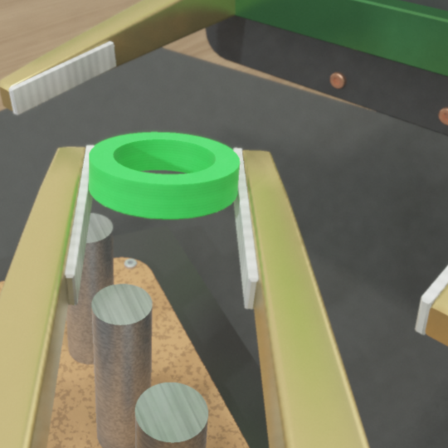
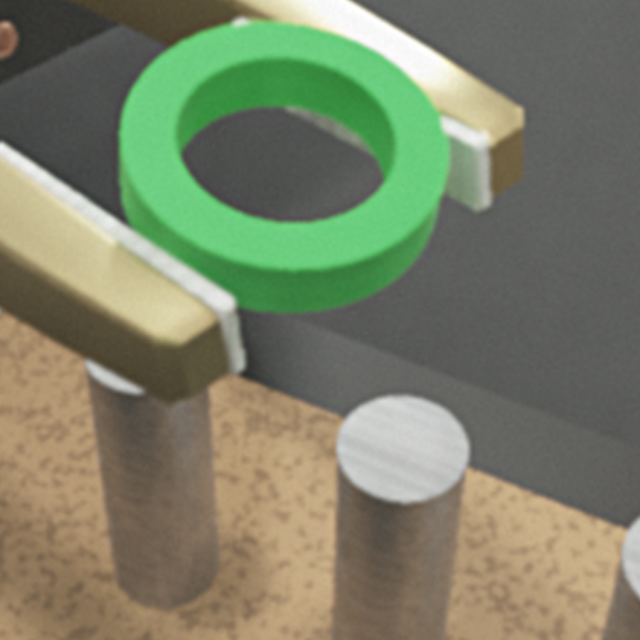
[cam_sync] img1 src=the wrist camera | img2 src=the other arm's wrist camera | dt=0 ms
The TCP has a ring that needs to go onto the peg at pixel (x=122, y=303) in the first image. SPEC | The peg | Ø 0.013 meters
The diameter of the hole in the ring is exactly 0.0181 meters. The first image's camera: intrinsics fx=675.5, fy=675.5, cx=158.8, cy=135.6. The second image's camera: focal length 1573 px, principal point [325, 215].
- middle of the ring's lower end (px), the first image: [163, 188]
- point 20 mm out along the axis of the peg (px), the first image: [120, 225]
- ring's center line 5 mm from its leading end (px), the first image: [164, 161]
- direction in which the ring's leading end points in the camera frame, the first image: [-0.04, 0.95, 0.31]
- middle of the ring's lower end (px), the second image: [280, 185]
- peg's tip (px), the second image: [402, 447]
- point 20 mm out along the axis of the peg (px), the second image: [413, 309]
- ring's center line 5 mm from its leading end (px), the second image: [285, 146]
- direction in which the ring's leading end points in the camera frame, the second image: [-0.10, 0.62, 0.78]
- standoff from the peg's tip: 34.3 mm
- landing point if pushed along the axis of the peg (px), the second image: [282, 440]
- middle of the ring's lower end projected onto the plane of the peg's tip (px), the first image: [160, 333]
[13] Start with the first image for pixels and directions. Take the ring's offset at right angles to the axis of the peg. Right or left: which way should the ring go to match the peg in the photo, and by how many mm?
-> Left, 8.0 mm
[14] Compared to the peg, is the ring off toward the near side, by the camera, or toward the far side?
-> Toward the near side, 8.9 mm.
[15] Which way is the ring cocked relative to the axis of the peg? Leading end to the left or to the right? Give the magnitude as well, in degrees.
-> left, 1.6°
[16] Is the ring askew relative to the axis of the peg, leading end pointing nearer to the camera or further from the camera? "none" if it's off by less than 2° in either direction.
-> nearer
